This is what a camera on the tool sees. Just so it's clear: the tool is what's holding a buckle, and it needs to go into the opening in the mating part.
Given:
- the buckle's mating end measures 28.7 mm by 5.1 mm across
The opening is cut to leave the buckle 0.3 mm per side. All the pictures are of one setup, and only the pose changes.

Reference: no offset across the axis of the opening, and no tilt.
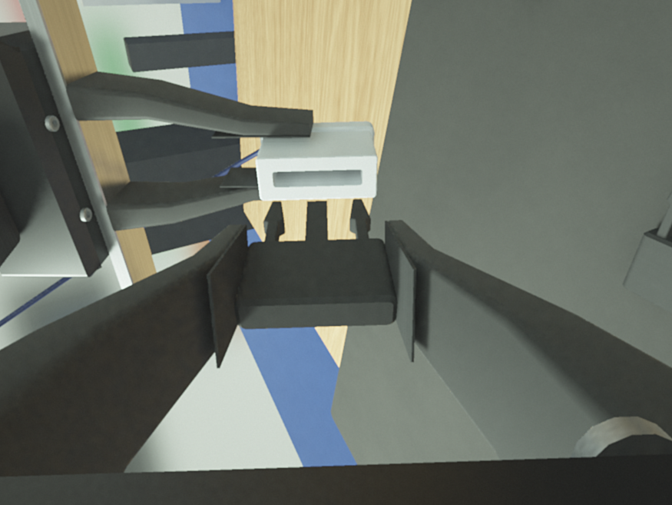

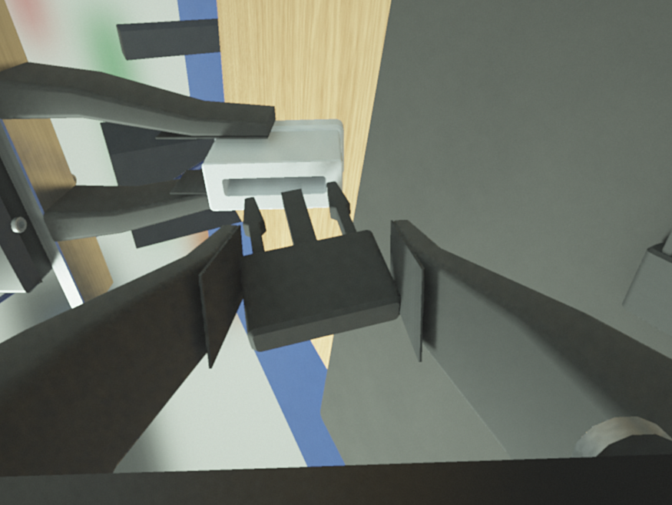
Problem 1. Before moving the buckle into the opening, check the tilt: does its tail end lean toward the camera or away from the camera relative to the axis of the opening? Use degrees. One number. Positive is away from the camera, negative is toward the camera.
7
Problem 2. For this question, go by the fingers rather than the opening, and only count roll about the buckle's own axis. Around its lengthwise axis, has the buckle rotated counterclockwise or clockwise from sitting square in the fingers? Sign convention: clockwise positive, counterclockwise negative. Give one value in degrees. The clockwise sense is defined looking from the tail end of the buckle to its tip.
-2
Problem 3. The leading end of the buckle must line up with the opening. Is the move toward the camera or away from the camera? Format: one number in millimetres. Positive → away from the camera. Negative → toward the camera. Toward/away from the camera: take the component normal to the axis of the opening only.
-0.5
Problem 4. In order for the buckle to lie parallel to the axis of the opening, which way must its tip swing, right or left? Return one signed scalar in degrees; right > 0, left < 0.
14
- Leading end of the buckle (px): (291, 196)
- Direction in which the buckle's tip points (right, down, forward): [-0.24, -0.66, 0.71]
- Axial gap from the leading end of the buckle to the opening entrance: 3.3 mm

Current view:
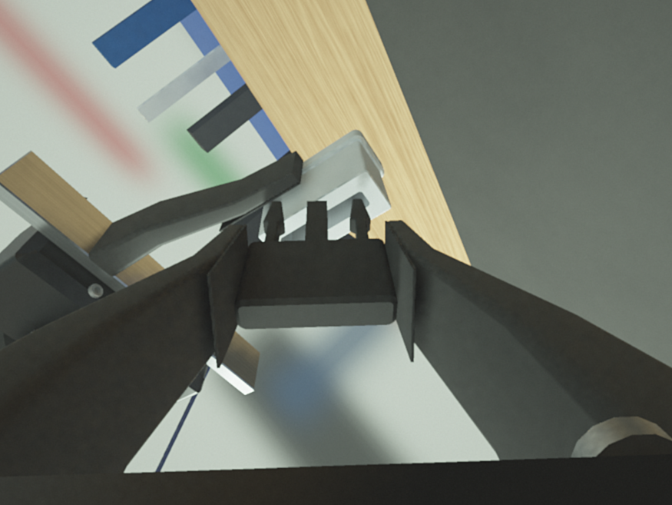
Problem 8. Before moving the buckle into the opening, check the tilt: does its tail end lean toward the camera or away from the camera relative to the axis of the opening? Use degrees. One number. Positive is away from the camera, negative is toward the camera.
-1
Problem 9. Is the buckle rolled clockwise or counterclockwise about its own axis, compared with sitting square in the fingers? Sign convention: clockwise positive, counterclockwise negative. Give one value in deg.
0
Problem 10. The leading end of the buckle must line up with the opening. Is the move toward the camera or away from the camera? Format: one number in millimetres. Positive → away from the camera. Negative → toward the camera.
6.2
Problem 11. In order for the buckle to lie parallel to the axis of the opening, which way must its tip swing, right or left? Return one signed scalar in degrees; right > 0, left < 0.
-1
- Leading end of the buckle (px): (317, 207)
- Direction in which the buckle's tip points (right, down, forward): [-0.02, -0.53, 0.85]
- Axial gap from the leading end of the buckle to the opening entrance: 2.1 mm

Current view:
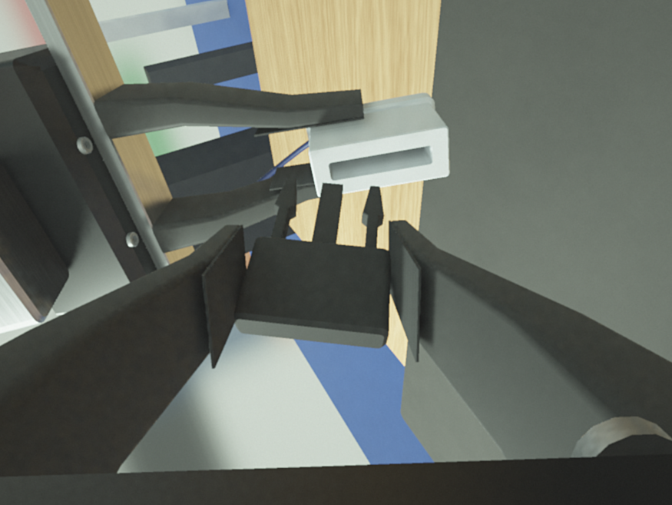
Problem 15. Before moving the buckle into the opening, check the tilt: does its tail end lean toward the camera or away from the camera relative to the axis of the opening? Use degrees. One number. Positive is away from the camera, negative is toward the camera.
15
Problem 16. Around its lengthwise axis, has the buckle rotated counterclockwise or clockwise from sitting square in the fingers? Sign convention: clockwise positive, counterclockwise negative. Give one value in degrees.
2
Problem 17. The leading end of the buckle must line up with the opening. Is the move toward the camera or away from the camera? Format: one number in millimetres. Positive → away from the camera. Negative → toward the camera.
-2.3
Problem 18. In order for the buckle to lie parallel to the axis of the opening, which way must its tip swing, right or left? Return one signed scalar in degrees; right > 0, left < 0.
-11
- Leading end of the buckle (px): (332, 188)
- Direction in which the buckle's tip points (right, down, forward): [0.11, -0.75, 0.66]
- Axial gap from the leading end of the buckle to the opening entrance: 5.8 mm

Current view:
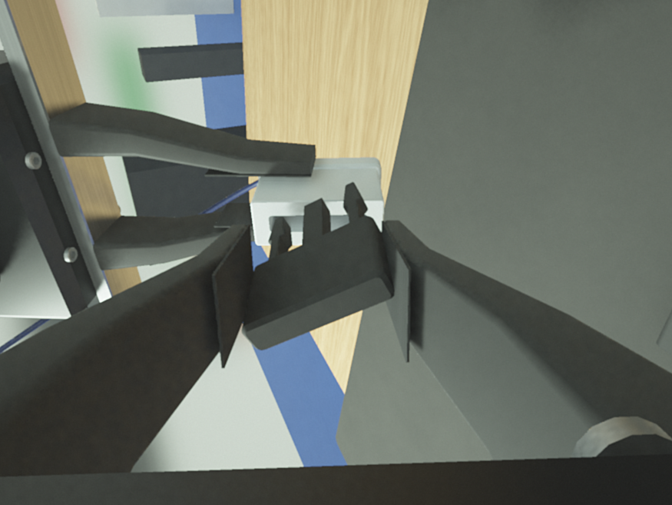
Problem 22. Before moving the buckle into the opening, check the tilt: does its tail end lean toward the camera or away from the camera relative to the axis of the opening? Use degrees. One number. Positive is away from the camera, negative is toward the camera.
1
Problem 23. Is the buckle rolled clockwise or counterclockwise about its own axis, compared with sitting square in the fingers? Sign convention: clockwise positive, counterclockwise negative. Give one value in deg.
-27
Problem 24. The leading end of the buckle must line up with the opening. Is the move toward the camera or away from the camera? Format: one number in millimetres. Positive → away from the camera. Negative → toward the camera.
5.9
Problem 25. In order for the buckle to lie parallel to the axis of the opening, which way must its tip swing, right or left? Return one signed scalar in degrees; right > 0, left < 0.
2
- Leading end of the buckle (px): (317, 207)
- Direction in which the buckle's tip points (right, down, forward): [-0.02, -0.53, 0.85]
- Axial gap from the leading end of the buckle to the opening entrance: 1.3 mm

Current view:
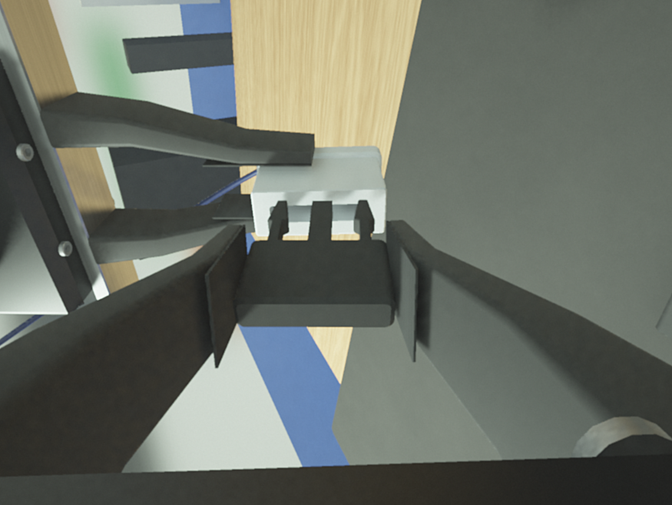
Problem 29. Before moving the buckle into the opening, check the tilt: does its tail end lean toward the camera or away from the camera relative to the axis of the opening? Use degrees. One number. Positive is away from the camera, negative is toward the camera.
0
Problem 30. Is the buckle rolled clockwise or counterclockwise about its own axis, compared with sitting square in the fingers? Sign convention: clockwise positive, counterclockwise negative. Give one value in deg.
0
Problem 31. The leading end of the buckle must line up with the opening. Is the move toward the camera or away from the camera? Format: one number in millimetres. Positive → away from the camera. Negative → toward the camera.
2.6
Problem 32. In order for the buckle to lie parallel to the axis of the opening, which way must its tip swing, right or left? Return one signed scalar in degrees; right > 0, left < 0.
-3
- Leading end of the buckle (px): (322, 207)
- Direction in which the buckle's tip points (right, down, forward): [0.02, -0.53, 0.85]
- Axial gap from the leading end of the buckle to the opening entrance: 1.3 mm

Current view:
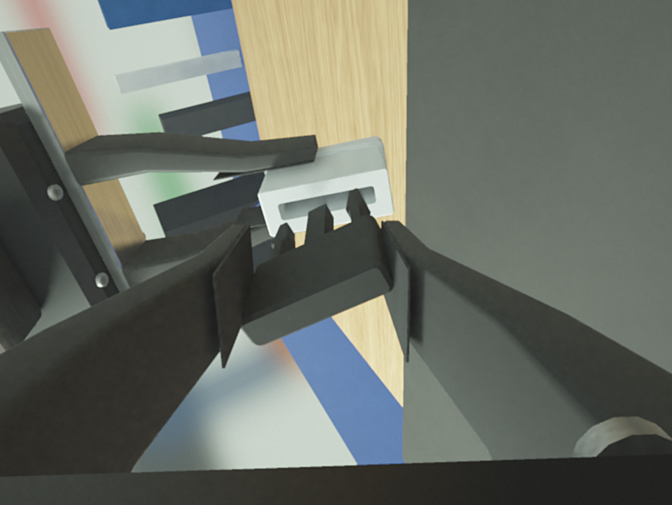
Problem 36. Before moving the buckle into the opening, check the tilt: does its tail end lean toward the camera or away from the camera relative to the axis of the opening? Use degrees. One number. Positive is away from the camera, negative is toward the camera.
0
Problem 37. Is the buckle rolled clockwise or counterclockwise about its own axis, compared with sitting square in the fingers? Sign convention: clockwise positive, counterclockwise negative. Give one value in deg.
-27
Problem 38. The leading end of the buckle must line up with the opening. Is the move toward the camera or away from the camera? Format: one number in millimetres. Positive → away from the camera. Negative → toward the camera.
-1.2
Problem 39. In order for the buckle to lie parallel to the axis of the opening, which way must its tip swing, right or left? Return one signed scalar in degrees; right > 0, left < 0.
-1
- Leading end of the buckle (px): (321, 213)
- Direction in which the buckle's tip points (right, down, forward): [0.01, -0.46, 0.89]
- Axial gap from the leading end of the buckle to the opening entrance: 4.8 mm

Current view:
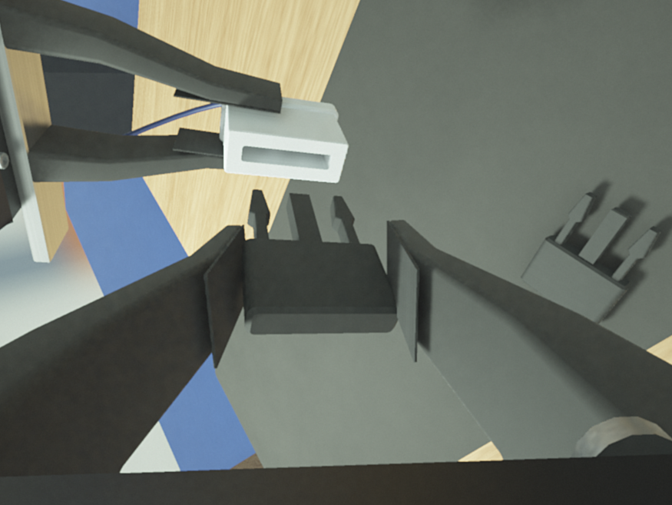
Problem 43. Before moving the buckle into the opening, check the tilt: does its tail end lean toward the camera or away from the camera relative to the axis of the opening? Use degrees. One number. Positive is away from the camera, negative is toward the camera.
0
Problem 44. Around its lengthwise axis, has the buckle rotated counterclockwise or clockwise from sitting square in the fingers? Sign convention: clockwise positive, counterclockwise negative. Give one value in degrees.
14
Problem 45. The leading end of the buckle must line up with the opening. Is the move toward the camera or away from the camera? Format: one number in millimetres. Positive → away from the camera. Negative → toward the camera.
0.0
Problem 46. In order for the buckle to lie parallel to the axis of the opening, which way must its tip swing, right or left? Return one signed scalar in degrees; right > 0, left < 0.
0
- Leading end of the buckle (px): (297, 200)
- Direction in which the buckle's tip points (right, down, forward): [-0.20, -0.62, 0.76]
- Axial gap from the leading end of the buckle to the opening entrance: 23.9 mm
